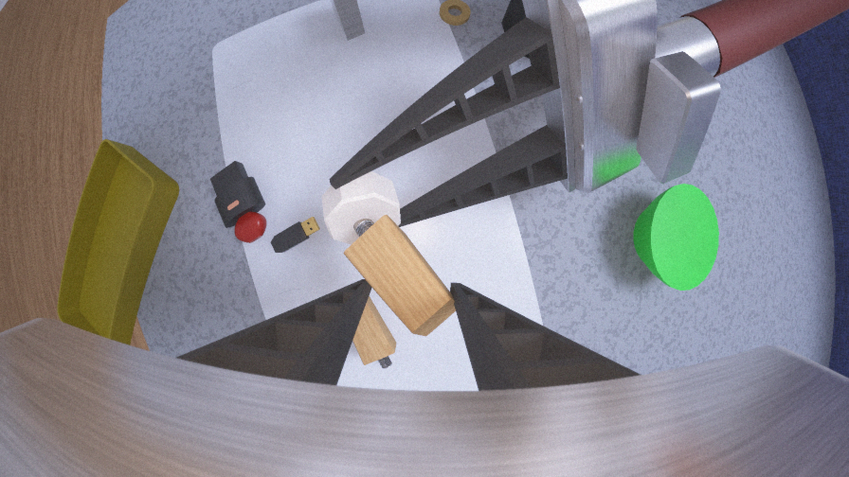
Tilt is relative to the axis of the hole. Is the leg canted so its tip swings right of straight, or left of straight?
Left

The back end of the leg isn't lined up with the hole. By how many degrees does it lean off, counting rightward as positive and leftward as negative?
+22°

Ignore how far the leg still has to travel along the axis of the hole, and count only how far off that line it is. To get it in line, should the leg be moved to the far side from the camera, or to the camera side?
To the far side from the camera, 1.4 mm.

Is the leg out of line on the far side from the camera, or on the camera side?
On the camera side, 1.4 mm.

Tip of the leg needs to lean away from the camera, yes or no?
Yes

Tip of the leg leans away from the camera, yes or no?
No
